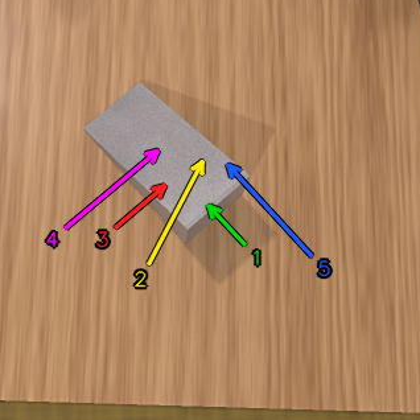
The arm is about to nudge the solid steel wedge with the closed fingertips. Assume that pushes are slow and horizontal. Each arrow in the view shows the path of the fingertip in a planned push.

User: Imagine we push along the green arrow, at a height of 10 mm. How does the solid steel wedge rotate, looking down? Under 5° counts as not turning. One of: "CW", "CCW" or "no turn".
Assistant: no turn
